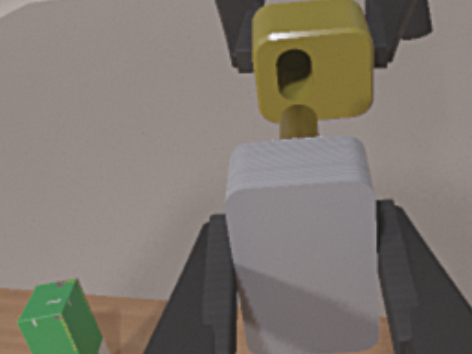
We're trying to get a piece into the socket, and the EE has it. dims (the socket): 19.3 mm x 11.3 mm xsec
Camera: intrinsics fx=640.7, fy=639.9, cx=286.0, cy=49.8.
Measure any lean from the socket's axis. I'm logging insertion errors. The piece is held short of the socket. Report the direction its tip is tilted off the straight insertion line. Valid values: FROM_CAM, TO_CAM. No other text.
FROM_CAM
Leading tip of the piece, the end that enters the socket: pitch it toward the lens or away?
Toward the lens
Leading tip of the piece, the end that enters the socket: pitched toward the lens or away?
Away
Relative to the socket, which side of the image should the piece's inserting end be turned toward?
Left
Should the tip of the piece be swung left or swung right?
It should be swung left.
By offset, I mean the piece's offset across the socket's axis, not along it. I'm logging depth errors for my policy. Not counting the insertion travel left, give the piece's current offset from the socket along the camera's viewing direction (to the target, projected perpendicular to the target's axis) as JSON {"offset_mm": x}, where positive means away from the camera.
{"offset_mm": 5.9}
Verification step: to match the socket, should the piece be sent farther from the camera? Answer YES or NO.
NO
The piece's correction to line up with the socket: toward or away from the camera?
Toward
